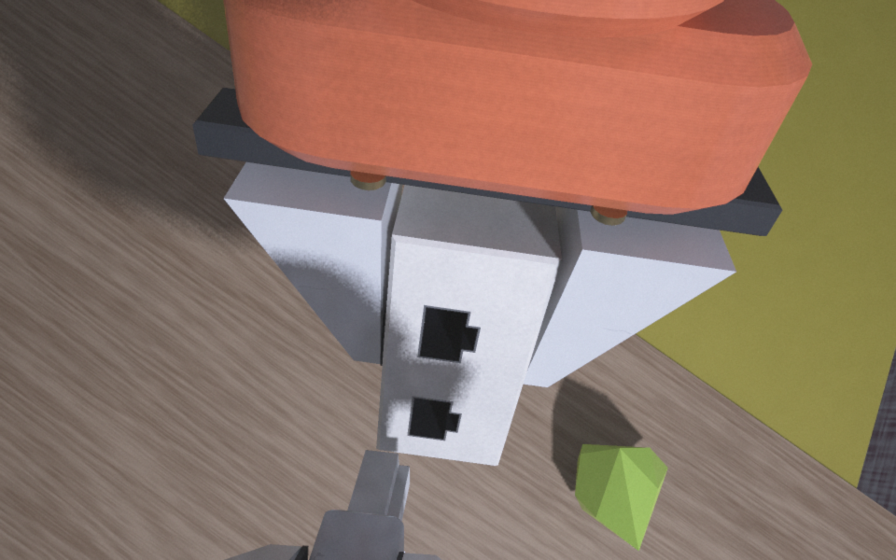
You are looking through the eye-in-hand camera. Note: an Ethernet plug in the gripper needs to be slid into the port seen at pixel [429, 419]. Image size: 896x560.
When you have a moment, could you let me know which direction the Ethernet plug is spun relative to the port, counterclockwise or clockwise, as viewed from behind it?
Counterclockwise
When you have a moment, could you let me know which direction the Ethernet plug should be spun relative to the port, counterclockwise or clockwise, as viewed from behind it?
Clockwise
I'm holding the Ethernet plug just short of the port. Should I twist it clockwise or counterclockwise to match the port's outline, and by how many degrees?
Clockwise, 5.9 degrees.
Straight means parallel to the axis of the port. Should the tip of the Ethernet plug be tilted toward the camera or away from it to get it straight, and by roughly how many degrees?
Toward the camera, 7.0°
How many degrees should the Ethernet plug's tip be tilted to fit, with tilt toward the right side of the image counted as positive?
-3.4°
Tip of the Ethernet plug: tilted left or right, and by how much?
Right by 3.4°
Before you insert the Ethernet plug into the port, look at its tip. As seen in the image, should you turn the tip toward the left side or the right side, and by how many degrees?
The left side, 3.4 degrees
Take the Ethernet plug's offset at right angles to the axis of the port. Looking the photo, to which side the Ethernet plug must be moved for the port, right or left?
Right
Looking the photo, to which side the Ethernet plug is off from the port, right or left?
Left
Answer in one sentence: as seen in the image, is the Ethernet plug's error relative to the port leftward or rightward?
Its error is leftward.
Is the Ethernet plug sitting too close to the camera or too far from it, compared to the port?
Too far
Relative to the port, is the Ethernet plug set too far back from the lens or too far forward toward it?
Too far back from the lens, 8.8 mm.
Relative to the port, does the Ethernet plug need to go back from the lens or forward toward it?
Forward toward the lens, 8.8 mm.
